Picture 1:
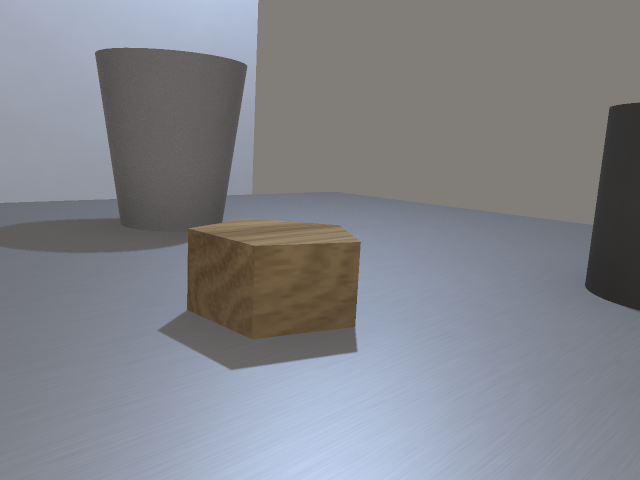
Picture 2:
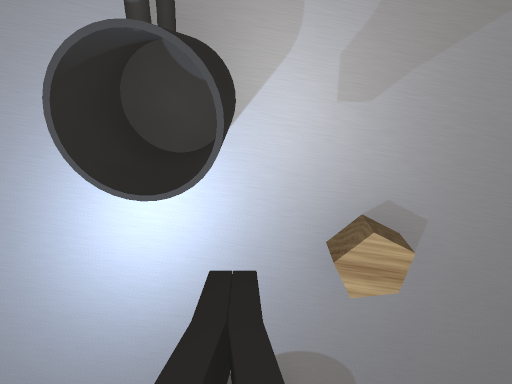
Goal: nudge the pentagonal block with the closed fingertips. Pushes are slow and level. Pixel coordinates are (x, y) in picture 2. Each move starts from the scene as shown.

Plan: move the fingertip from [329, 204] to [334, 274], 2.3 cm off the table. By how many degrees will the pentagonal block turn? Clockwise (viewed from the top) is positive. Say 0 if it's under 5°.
-38

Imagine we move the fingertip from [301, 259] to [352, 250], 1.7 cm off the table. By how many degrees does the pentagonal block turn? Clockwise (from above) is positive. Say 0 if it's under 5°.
23

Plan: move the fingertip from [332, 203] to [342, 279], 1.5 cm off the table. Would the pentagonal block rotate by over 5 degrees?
Yes.

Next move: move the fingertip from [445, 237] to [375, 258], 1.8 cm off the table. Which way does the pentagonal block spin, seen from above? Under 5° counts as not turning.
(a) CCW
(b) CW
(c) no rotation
a

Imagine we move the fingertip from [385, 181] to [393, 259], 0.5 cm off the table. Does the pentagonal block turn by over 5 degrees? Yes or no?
Yes

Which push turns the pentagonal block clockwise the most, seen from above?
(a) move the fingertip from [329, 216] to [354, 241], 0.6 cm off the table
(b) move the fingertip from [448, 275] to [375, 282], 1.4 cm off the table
(b)
